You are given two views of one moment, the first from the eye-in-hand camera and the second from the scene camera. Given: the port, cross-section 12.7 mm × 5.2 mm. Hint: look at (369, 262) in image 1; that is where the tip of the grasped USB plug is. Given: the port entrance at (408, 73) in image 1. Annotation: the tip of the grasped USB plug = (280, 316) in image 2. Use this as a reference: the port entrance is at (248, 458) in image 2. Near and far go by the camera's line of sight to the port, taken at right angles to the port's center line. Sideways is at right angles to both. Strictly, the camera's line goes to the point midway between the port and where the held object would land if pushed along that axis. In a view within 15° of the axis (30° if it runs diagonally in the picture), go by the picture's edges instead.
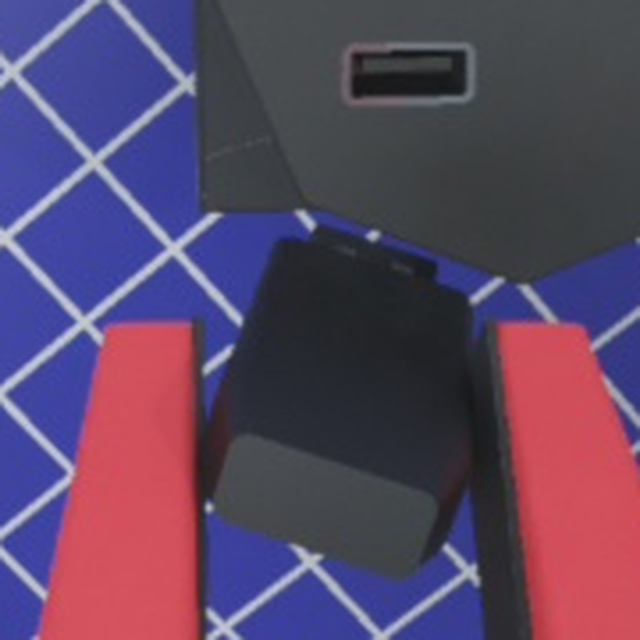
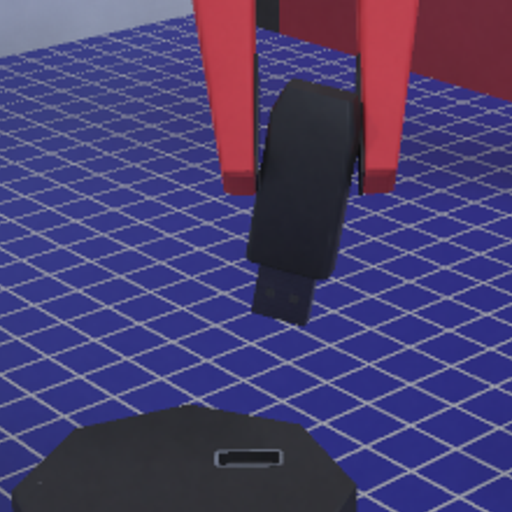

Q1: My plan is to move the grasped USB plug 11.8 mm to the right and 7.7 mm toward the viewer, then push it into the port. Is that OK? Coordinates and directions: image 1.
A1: Not yet. Swing the grasped USB plug's rear end 9° to the right and 5° away from the viewer, pivoting on its tip. Roll it 17° anticlockwise, as seen from its rear end. Then make that move, and guide it straight in.
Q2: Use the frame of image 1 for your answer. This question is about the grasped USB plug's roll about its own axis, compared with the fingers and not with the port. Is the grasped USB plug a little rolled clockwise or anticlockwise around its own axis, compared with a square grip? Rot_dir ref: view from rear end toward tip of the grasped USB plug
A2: Clockwise
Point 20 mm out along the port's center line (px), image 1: (438, 118)
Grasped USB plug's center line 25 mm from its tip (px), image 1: (351, 360)
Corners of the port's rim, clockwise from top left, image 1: (349, 51), (468, 48), (466, 96), (349, 98)
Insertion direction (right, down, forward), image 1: [0.00, -0.28, 0.96]
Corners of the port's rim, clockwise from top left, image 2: (218, 452), (279, 451), (279, 464), (218, 465)
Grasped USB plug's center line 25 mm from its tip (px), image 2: (300, 207)
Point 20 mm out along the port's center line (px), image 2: (246, 371)
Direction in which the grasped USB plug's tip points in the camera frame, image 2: [-0.16, 0.94, 0.31]
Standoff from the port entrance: 26.6 mm
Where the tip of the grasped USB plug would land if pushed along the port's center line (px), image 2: (281, 428)
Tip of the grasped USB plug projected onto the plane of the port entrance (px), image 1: (340, 183)
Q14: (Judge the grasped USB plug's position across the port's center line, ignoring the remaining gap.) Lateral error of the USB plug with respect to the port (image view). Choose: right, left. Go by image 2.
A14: Right
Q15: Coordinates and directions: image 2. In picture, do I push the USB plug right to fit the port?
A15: No
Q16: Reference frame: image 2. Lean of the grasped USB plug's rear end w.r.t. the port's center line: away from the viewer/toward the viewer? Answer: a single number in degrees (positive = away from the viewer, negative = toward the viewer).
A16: 0
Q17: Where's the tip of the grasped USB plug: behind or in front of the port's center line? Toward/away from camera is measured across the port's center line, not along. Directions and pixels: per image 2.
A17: Behind
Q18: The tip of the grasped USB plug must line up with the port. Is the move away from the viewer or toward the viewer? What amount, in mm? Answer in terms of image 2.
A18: 12.2 mm toward
